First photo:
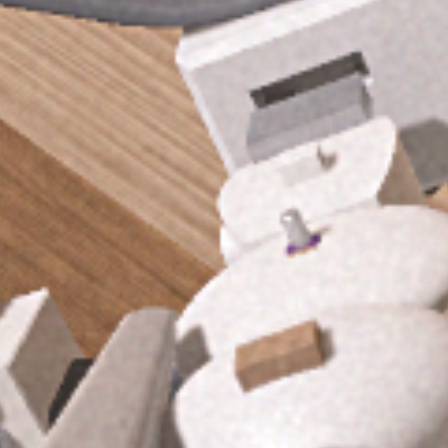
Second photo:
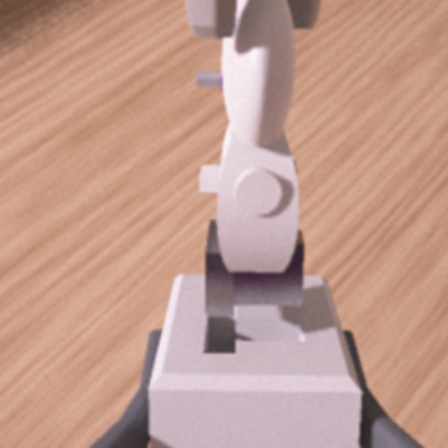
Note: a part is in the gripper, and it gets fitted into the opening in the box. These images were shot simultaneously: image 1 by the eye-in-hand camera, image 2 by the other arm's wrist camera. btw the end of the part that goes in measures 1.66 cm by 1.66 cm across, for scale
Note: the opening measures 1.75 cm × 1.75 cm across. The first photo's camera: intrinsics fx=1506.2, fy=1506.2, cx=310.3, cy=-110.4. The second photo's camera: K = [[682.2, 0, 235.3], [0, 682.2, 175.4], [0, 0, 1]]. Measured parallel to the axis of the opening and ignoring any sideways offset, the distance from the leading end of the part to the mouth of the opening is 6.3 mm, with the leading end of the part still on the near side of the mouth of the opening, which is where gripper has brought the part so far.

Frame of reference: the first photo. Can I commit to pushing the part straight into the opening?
Yes. It's lined up and straight, so guide it straight in.
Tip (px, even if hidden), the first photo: (327, 139)
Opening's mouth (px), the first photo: (326, 122)
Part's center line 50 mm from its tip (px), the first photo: (320, 340)
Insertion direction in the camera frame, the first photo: [0.02, -0.28, 0.96]
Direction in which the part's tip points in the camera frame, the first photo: [0.03, -0.28, 0.96]
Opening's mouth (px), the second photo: (254, 329)
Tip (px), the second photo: (254, 296)
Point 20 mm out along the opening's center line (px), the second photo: (256, 224)
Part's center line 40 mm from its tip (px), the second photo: (258, 71)
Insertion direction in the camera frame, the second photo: [-0.01, 0.97, 0.26]
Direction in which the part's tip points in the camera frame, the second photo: [-0.01, 0.96, 0.26]
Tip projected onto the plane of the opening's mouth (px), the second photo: (253, 328)
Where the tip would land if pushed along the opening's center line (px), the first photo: (327, 120)
